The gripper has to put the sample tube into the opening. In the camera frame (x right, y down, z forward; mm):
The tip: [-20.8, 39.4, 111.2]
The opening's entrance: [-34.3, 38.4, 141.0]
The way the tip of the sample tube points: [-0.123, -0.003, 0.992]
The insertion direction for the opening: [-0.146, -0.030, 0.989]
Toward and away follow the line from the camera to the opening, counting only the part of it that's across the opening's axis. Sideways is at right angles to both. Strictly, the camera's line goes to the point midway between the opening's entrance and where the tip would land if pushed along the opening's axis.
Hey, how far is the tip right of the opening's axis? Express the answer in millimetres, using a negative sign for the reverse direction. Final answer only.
8.8
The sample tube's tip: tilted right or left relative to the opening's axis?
right
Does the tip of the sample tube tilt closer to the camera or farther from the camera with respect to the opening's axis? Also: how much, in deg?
1 degree farther
